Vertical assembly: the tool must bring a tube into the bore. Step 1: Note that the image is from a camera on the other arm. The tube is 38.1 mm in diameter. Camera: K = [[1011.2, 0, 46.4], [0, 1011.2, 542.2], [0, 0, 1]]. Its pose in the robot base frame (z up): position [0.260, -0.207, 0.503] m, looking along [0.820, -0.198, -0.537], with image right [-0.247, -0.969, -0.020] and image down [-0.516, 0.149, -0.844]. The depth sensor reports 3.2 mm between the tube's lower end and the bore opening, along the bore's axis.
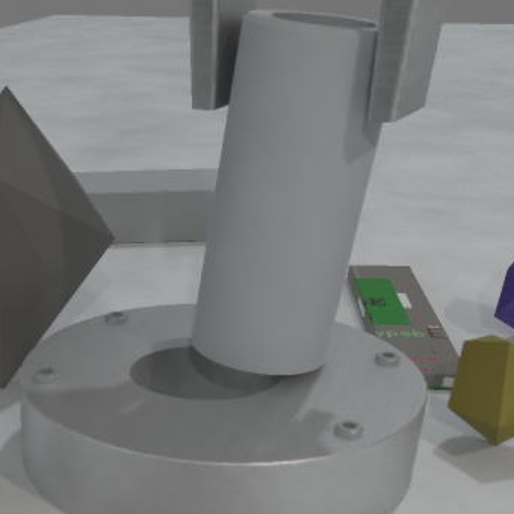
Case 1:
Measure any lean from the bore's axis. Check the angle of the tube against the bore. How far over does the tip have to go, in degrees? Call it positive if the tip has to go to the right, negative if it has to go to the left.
+5.5°
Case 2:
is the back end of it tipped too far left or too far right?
right
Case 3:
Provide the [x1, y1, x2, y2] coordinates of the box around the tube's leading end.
[191, 322, 325, 375]
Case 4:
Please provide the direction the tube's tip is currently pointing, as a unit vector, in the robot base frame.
[0.04, 0.09, -1.00]
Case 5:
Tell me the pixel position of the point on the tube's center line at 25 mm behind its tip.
(275, 260)
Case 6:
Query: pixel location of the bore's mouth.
(202, 366)
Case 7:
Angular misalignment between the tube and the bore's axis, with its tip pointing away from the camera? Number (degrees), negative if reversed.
-0.1
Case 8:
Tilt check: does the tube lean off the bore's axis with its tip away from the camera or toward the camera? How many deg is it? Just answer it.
toward, 0.1°
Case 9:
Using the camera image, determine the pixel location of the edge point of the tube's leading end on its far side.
(258, 323)
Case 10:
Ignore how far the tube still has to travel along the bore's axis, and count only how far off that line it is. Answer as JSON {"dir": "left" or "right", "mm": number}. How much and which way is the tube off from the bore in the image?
{"dir": "right", "mm": 14.8}
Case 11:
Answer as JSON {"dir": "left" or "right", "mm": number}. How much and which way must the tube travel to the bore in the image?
{"dir": "left", "mm": 14.8}
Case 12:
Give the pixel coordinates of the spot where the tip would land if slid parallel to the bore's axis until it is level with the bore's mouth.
(256, 357)
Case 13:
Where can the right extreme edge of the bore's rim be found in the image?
(277, 370)
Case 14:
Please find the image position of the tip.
(257, 347)
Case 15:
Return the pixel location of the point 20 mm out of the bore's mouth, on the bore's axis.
(207, 297)
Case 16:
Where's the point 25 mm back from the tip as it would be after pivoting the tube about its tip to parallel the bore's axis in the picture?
(266, 259)
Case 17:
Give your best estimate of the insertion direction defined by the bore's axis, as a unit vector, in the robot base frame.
[0.00, 0.00, -1.00]
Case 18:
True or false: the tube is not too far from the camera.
False
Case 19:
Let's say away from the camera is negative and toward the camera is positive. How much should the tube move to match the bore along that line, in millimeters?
+8.7 mm
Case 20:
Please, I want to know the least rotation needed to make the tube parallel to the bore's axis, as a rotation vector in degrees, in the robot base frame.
[-5, 2, 0]
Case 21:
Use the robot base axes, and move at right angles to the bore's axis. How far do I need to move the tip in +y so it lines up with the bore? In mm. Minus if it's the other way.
17.1
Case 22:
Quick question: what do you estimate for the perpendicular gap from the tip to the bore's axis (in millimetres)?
17.1 mm
